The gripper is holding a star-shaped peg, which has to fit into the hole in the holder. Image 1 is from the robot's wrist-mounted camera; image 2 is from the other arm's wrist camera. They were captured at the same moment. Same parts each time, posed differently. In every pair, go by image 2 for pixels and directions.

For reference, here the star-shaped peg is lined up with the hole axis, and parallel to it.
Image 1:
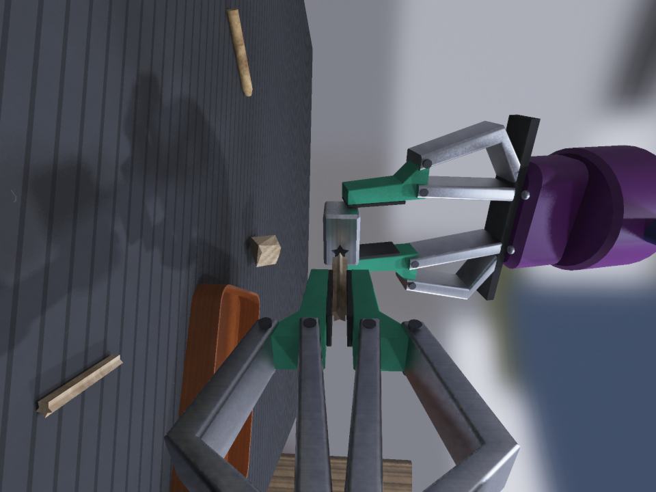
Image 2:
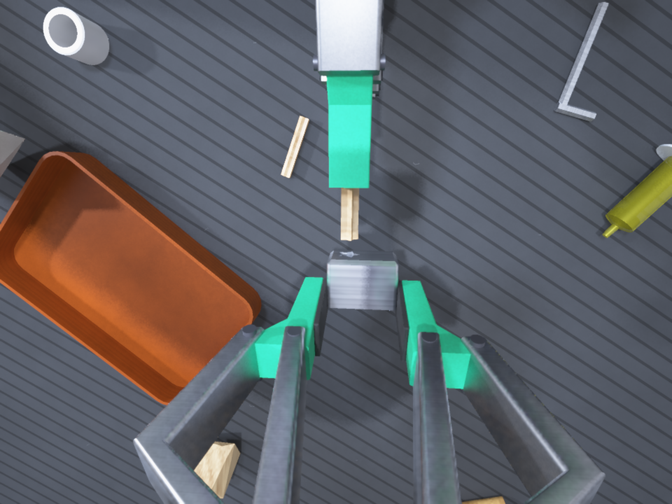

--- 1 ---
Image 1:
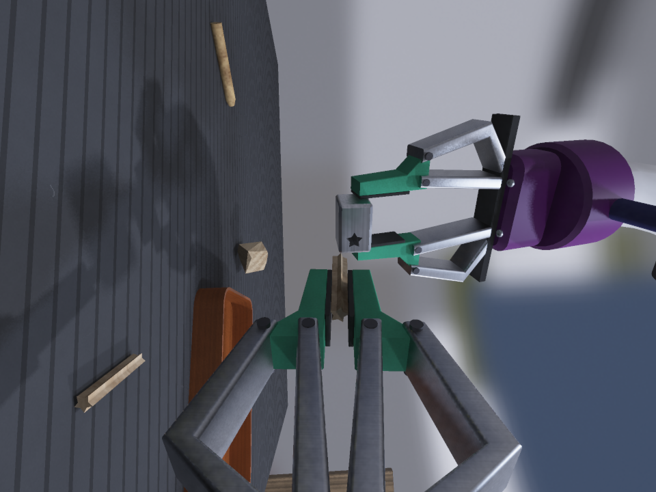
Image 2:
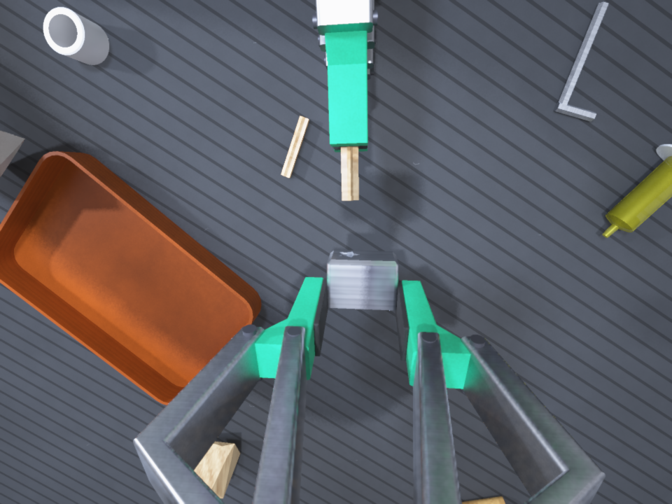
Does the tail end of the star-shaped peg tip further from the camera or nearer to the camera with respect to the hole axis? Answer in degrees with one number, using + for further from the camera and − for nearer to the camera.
7
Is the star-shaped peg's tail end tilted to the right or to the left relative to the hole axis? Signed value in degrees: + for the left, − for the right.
2
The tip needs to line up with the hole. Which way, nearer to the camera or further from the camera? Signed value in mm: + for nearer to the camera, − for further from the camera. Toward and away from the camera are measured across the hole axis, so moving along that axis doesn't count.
10.8
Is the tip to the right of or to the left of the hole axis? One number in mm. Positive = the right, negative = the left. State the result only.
0.4
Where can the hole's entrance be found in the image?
[348, 254]

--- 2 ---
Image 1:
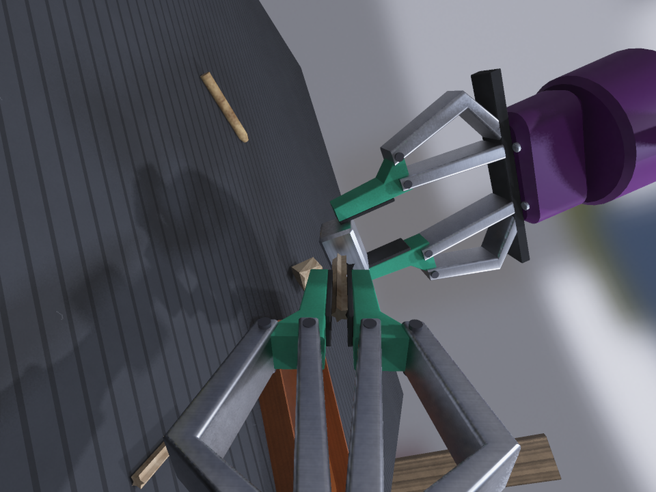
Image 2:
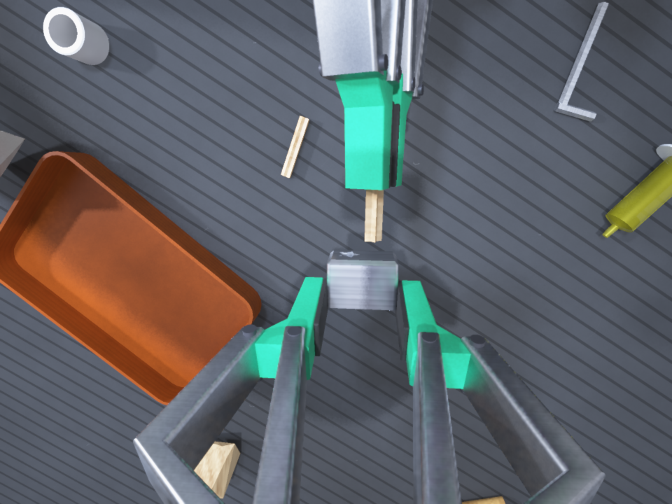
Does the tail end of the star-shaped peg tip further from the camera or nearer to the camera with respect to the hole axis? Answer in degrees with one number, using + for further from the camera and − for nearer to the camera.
0
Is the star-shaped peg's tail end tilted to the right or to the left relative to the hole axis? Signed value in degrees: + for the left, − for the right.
0
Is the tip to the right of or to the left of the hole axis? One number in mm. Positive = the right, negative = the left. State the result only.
10.1
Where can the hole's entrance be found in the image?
[348, 254]

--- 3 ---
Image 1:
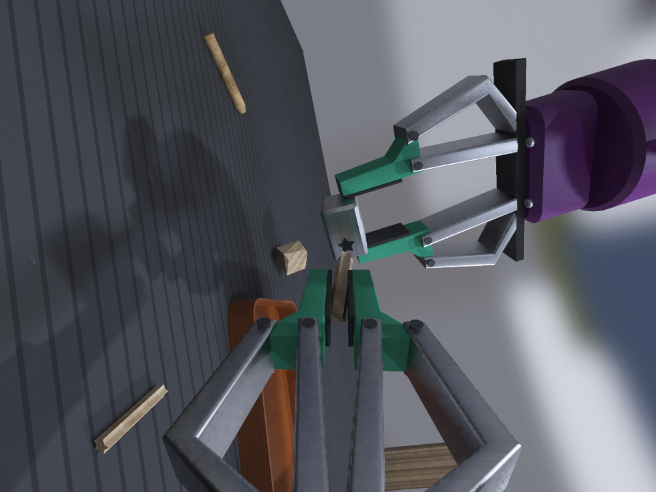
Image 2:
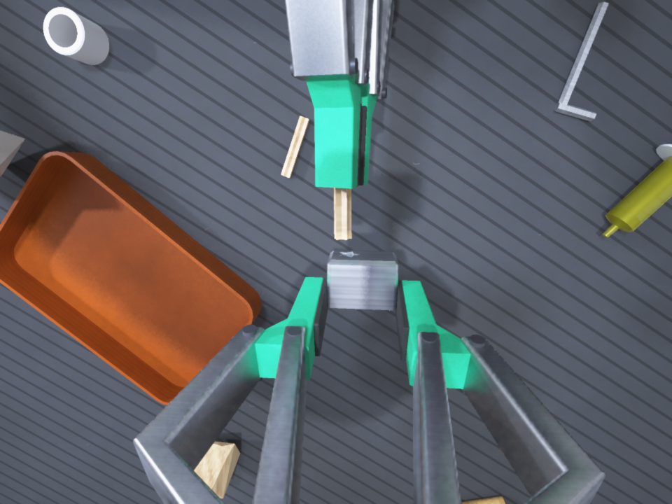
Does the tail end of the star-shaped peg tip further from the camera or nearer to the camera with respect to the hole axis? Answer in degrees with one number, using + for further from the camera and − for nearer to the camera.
7
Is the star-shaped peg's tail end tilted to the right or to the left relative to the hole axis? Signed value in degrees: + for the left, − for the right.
1
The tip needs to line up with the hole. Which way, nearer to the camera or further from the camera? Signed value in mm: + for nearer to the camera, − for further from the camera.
1.0
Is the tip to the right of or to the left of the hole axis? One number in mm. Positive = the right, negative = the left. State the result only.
-2.6
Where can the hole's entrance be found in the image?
[348, 254]

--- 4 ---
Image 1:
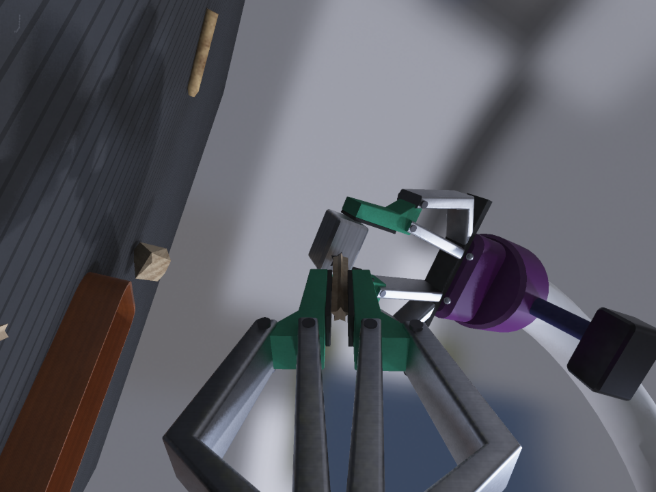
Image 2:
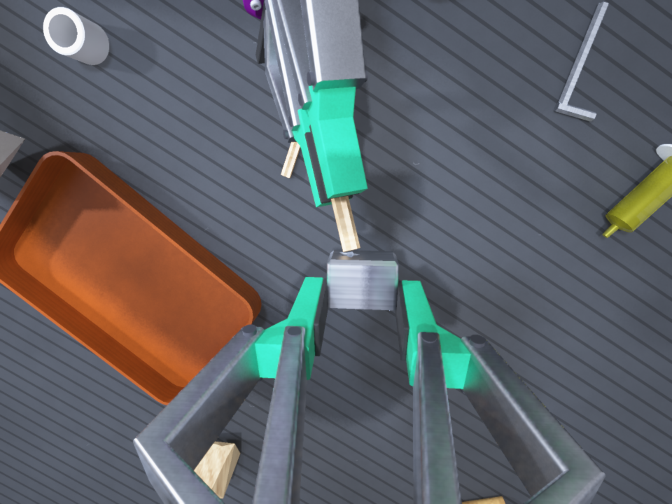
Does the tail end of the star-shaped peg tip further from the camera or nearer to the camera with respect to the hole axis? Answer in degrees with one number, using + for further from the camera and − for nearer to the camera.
15
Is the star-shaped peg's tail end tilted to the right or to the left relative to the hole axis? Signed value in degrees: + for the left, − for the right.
14
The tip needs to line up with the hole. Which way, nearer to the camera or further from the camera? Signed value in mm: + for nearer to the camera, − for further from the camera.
0.0
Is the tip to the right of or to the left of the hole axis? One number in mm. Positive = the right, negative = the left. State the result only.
1.4
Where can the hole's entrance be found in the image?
[348, 254]

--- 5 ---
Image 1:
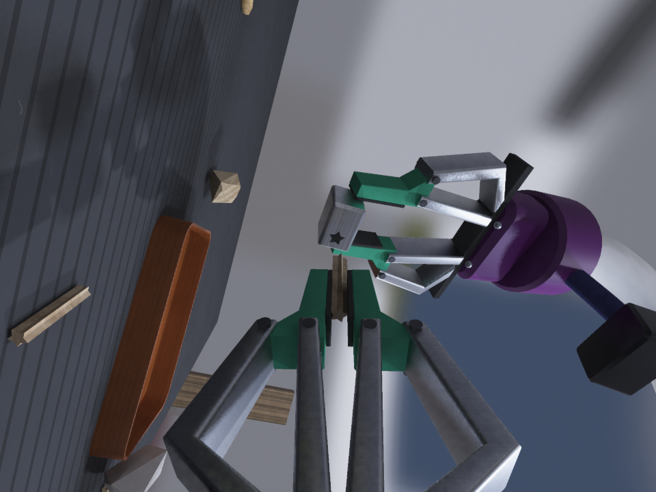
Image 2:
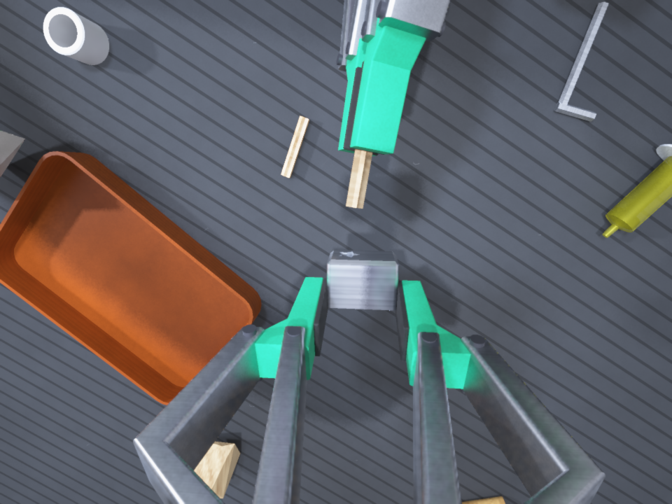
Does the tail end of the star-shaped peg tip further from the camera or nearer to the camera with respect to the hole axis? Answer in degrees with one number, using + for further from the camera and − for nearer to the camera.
5
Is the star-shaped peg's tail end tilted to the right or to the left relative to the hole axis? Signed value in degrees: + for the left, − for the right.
-9
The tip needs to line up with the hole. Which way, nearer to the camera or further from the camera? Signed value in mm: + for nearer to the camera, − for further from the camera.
-0.3
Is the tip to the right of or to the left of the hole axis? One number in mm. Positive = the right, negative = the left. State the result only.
1.8
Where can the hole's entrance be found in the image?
[348, 254]
